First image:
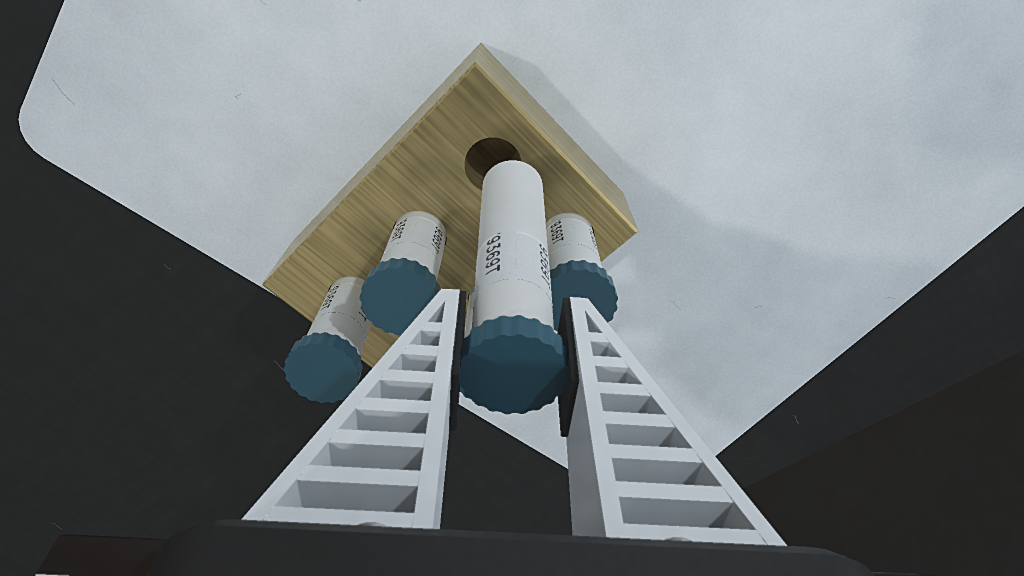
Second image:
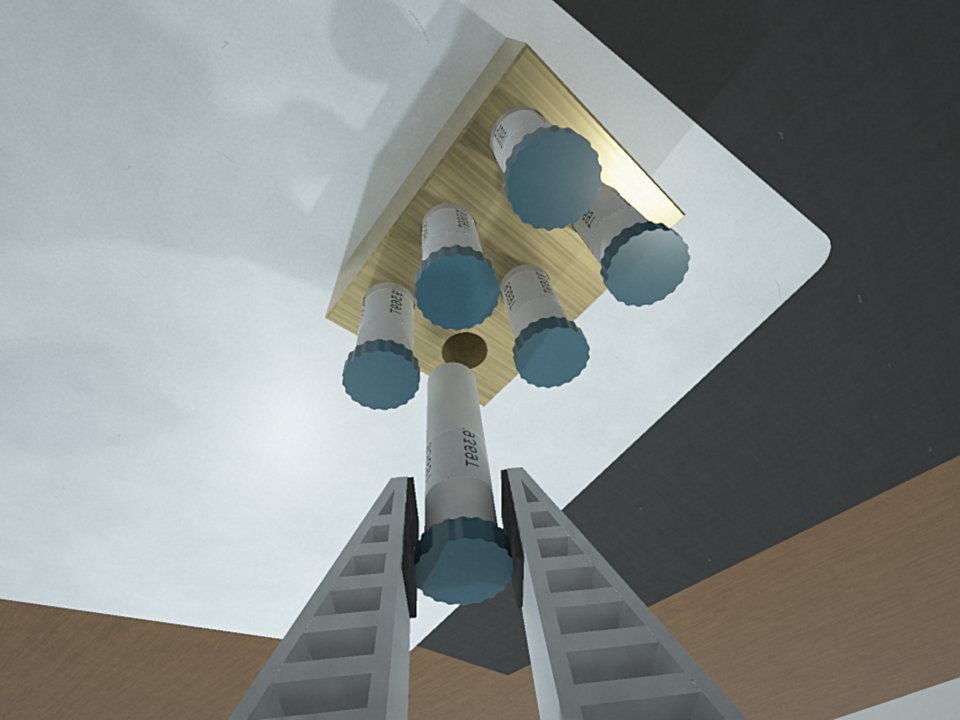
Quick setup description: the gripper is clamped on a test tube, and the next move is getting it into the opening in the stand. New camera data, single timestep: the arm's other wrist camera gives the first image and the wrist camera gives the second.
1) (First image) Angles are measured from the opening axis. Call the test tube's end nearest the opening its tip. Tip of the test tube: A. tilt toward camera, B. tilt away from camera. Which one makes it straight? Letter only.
B
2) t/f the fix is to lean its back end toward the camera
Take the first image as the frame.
true
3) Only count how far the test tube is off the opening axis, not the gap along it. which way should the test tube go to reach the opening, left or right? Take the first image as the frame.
left
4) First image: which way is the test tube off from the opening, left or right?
right
